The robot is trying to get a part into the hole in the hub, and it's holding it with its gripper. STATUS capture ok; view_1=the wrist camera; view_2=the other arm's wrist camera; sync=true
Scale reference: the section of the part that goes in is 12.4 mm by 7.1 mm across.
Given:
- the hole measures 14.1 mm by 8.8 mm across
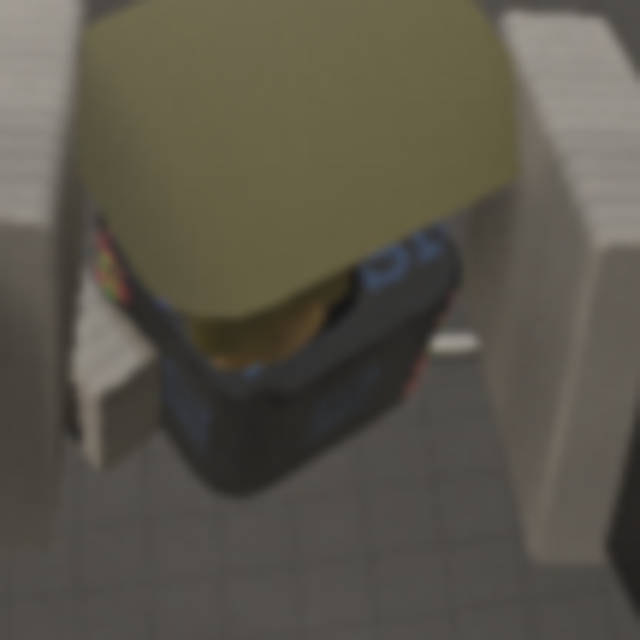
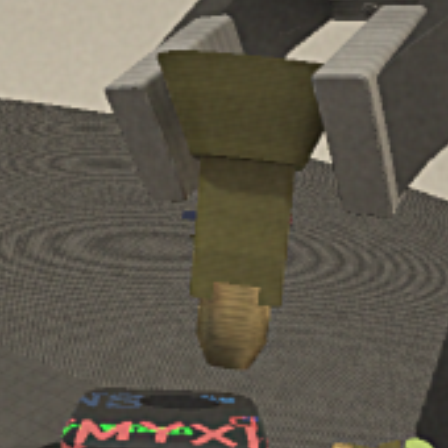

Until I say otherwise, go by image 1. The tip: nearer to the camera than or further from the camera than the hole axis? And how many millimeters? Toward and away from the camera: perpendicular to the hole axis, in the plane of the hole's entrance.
8.6 mm nearer
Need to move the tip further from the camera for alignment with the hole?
yes
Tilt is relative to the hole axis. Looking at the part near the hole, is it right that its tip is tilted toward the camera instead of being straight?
No
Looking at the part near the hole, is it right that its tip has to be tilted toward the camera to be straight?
Yes
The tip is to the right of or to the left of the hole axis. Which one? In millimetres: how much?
3.0 mm left
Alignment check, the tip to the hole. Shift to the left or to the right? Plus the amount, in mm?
3.0 mm right
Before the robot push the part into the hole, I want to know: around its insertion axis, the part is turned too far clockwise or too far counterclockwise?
Too far clockwise
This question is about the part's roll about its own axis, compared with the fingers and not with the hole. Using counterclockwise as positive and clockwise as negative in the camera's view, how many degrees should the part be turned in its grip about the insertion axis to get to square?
-30°
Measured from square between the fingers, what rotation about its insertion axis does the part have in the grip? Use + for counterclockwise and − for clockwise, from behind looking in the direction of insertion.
30°
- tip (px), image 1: [262, 345]
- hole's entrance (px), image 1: [303, 298]
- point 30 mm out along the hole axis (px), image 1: [337, 160]
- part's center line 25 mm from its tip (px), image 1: [275, 248]
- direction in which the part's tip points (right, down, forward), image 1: [0.05, 0.41, 0.91]
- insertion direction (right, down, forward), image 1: [0.02, 0.46, 0.89]
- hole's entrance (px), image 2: [179, 401]
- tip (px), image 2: [228, 366]
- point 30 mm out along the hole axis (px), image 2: [184, 226]
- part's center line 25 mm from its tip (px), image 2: [242, 224]
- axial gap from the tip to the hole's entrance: 5.8 mm
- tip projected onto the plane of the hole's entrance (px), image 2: [226, 398]
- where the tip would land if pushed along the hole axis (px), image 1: [258, 366]
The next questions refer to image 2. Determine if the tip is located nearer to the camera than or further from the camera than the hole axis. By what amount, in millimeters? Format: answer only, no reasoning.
3.9 mm further
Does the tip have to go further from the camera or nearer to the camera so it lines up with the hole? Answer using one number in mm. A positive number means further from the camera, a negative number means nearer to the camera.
-3.9
